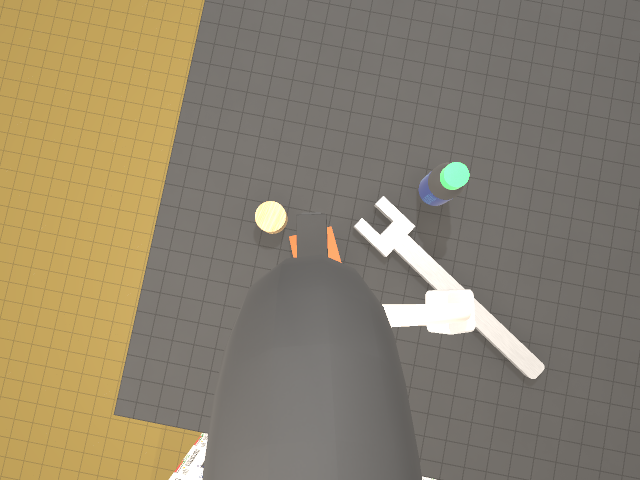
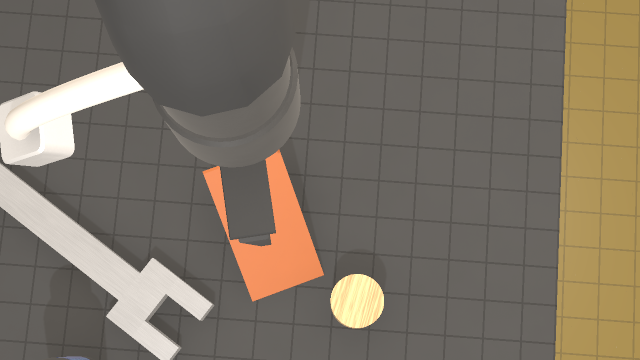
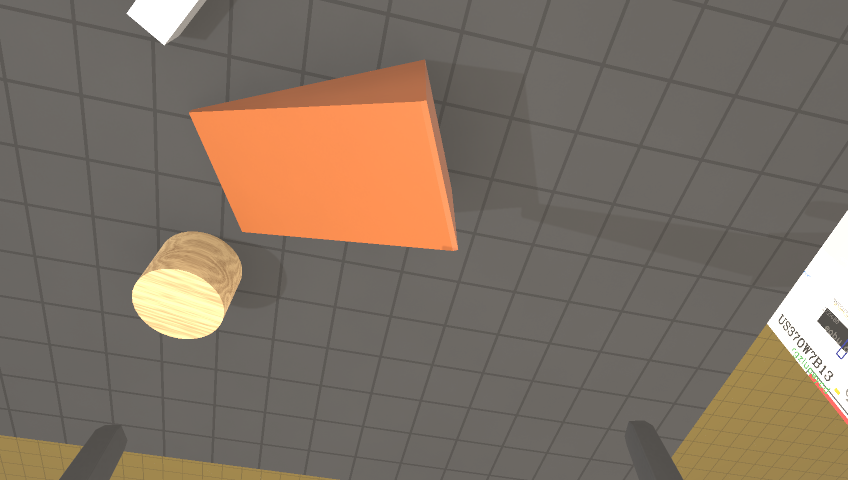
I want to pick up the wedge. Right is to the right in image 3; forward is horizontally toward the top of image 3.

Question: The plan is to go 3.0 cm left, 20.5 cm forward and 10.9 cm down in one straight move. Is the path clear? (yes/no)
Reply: yes
